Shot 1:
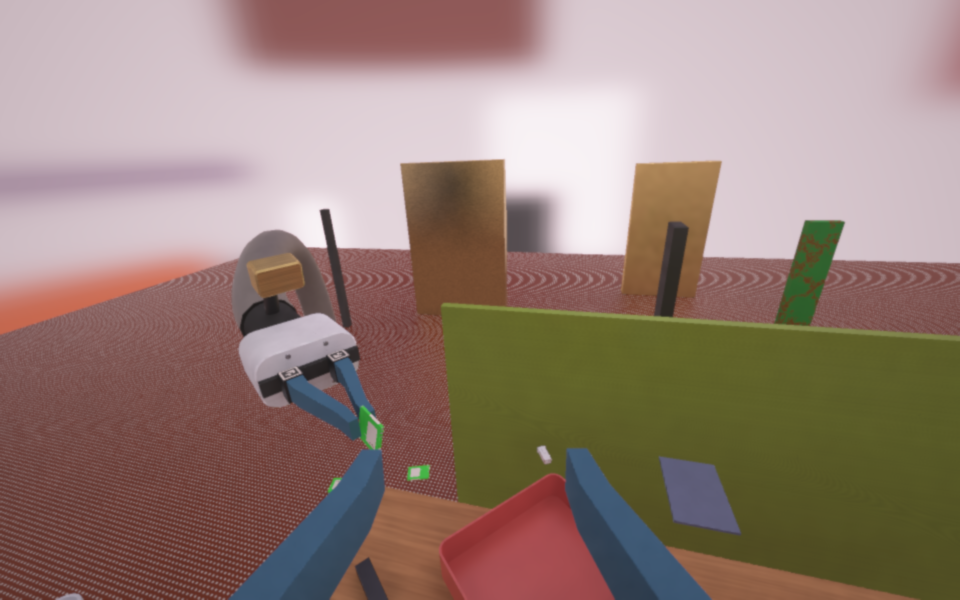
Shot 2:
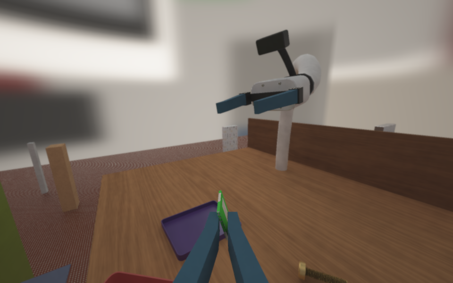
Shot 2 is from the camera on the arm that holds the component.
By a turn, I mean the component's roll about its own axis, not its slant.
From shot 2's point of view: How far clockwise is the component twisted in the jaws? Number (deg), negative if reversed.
-15.9
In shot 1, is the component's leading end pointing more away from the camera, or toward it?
Toward
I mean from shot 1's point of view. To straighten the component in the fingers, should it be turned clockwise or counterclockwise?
Counterclockwise
